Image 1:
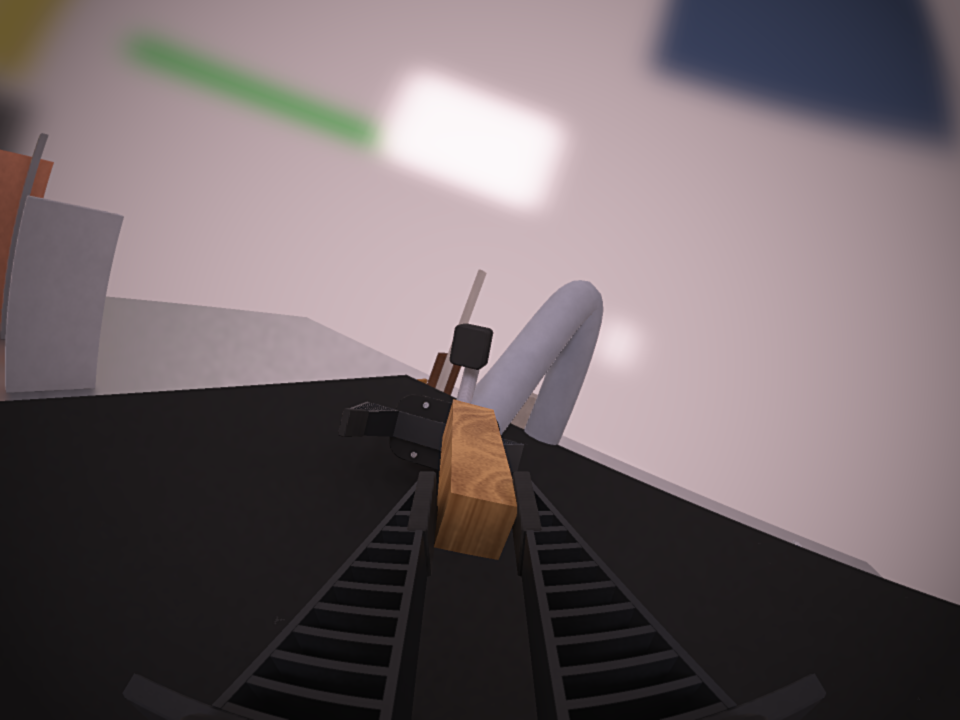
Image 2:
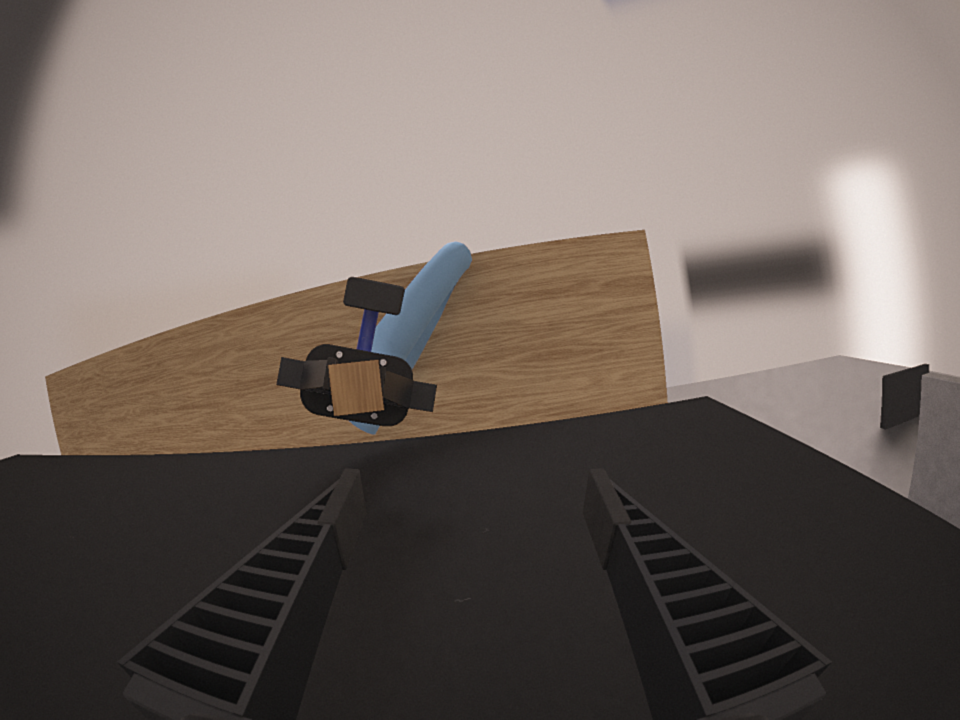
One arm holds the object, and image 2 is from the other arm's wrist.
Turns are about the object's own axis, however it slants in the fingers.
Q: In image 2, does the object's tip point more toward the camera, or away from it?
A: Toward

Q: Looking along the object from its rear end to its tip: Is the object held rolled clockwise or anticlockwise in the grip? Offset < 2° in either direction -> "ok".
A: Clockwise
